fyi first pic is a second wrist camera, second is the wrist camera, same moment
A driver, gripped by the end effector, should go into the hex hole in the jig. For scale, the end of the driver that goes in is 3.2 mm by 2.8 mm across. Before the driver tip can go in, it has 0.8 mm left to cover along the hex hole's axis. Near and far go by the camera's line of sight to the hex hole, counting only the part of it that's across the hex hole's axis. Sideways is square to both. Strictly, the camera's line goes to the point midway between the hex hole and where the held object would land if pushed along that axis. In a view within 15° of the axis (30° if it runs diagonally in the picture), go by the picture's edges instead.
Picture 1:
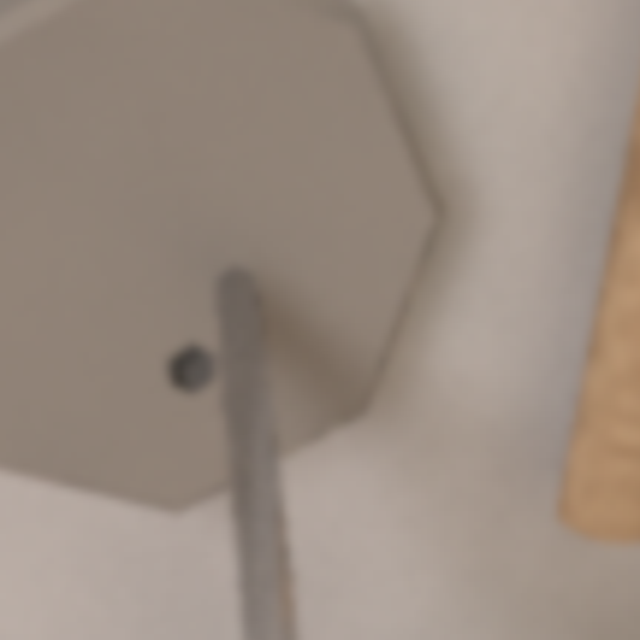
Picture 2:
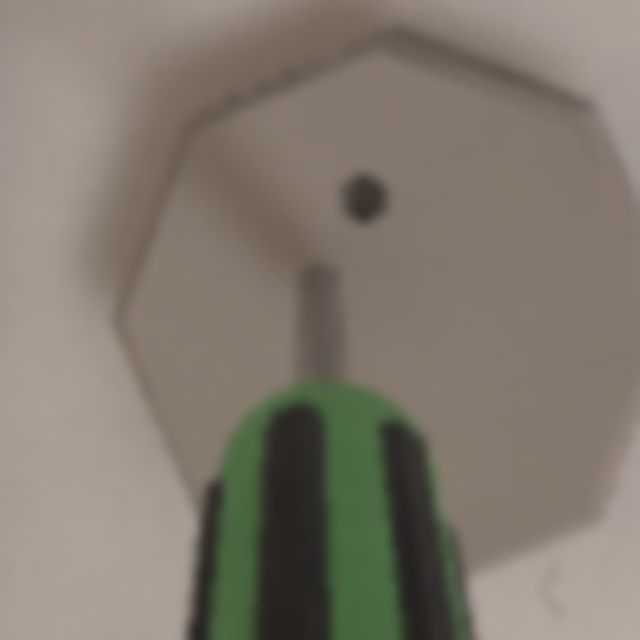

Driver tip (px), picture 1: (237, 287)
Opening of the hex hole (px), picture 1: (192, 369)
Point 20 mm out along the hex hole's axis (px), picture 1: (263, 502)
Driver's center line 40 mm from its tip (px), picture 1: (265, 579)
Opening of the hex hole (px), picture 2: (363, 198)
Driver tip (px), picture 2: (319, 284)
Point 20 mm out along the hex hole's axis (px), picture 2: (307, 249)
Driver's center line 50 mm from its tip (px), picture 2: (325, 452)
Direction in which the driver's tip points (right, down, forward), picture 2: [-0.03, 0.00, 1.00]
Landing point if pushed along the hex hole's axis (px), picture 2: (321, 282)
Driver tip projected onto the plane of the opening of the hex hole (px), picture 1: (234, 282)
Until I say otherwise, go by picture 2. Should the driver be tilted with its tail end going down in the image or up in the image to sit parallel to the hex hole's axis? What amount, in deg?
0°
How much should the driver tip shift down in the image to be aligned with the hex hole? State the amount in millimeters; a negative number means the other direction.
-5.8
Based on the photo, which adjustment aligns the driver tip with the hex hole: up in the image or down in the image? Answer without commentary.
Up
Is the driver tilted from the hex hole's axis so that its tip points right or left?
Left
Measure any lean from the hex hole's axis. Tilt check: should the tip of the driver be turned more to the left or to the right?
right
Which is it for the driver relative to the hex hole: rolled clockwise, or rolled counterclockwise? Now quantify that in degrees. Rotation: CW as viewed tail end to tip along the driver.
Unclear from this view: probably between 4° clockwise and 27° counterclockwise. A closer look or another angle would help.
